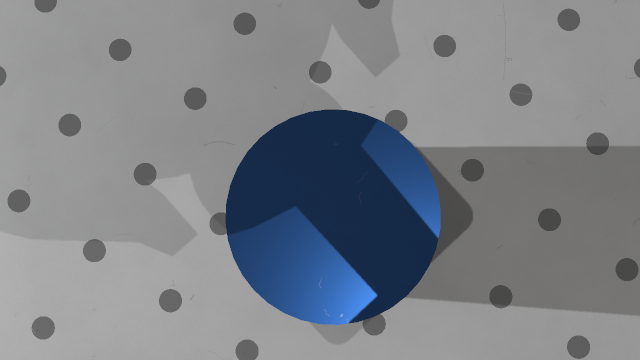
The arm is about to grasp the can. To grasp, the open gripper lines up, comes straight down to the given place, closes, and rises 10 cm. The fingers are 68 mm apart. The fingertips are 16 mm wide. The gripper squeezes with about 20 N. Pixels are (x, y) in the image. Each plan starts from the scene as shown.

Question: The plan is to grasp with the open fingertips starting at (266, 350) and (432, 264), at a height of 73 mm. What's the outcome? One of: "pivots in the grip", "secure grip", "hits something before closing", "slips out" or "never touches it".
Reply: slips out

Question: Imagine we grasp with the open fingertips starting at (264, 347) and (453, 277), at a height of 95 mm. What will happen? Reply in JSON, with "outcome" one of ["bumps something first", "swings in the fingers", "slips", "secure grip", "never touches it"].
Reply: {"outcome": "slips"}
